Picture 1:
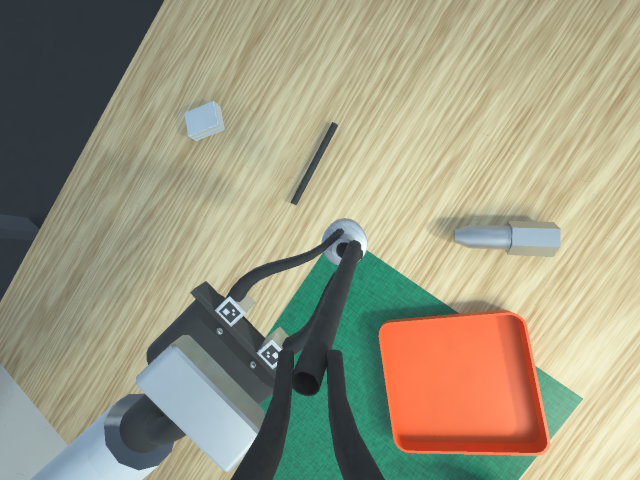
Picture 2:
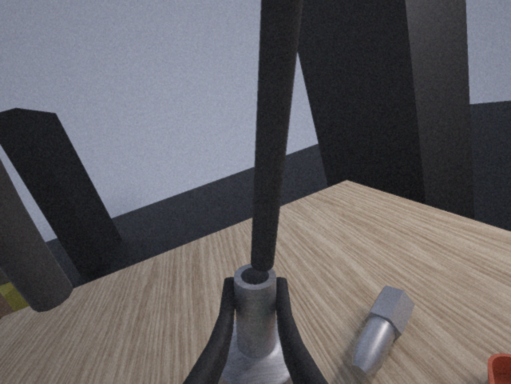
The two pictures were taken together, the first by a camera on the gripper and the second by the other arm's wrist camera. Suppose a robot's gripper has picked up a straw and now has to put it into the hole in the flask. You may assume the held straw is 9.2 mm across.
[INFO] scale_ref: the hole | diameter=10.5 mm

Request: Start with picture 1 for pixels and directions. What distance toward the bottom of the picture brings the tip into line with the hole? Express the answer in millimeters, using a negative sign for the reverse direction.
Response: 2
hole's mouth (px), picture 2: (254, 275)
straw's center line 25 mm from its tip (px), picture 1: (349, 261)
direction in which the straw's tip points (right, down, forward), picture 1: [0.22, -0.32, 0.92]
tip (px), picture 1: (354, 246)
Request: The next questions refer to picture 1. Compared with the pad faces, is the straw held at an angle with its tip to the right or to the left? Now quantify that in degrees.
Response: right, 14°
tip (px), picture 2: (262, 262)
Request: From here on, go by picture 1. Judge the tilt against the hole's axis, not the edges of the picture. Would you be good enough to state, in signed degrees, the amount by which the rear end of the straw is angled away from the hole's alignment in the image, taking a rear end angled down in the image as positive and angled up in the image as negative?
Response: +12°
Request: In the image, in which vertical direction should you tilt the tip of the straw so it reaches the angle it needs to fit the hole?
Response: Down
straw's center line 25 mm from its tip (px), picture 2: (266, 210)
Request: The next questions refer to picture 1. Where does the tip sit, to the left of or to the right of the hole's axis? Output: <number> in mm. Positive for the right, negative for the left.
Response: 7
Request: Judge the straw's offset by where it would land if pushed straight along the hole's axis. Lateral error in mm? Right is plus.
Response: 7 mm
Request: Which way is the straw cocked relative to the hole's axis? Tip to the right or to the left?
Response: right
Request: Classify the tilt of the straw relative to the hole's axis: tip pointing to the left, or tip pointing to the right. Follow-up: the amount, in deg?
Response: right, 8°
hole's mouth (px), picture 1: (343, 250)
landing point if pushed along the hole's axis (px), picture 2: (262, 265)
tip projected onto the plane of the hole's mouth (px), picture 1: (354, 246)
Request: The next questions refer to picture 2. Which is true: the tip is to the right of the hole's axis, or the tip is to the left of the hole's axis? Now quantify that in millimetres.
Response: right, 3 mm
